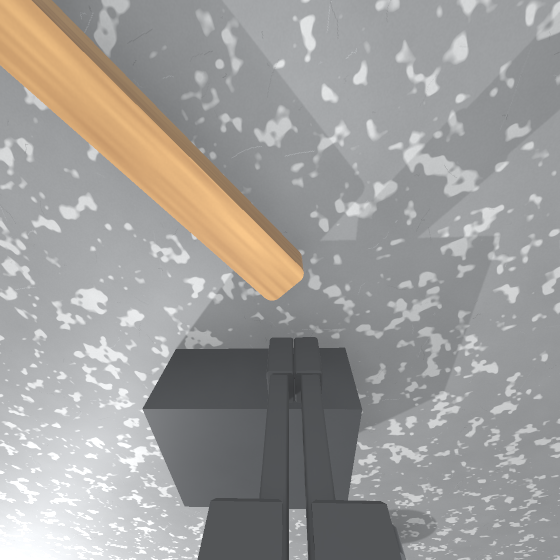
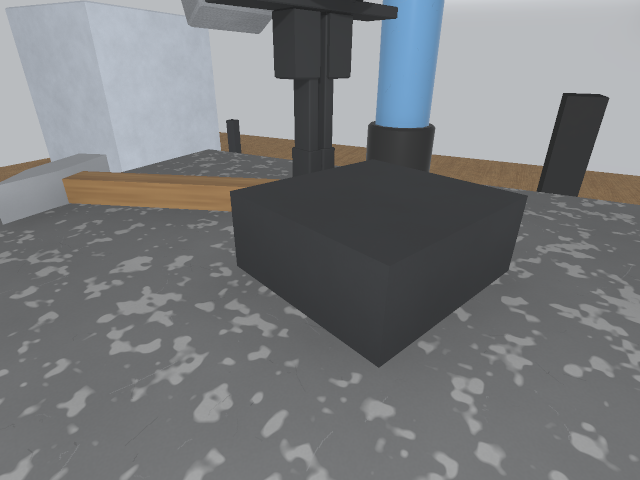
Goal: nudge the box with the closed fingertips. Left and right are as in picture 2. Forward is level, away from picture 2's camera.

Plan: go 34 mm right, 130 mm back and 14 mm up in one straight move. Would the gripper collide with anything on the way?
Yes
